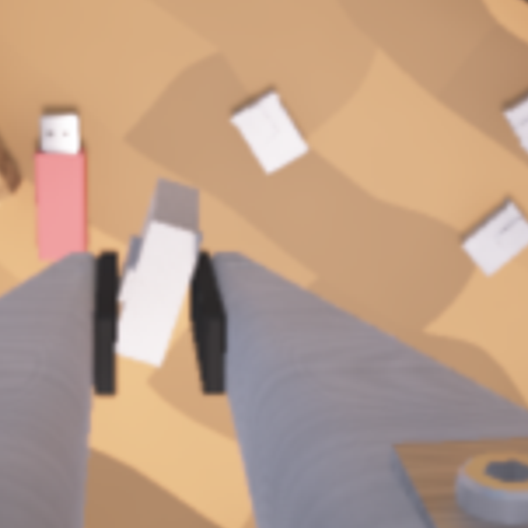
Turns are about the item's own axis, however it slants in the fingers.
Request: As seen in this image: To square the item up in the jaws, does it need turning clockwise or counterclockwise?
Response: Counterclockwise
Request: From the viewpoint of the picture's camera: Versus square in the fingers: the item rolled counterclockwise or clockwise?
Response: Clockwise
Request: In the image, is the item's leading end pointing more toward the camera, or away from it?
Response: Away
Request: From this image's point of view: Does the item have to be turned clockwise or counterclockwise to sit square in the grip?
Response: Counterclockwise
